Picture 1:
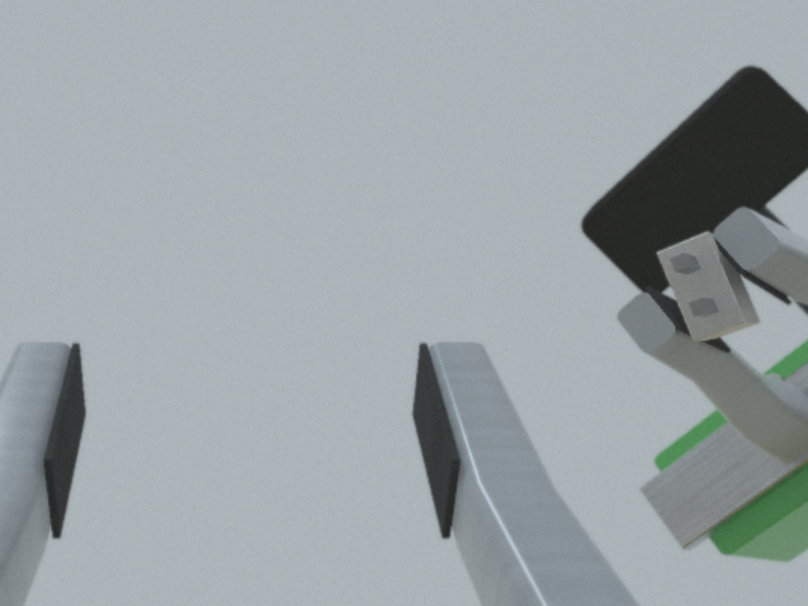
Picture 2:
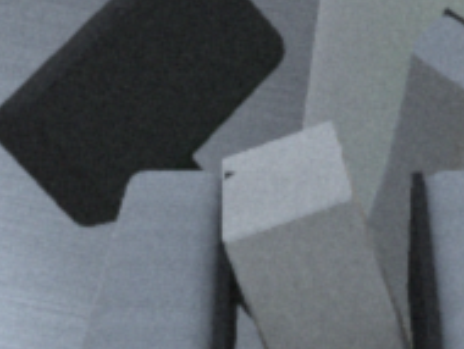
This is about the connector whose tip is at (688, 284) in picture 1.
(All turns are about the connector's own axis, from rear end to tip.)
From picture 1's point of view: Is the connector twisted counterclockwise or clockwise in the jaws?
Clockwise
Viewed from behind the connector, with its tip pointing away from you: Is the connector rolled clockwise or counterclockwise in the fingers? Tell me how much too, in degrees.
Counterclockwise, 20°
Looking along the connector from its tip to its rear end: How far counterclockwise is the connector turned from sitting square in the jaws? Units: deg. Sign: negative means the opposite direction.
-20
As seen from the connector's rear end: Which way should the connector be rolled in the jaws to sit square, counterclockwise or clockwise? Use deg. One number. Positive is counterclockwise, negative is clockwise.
-20
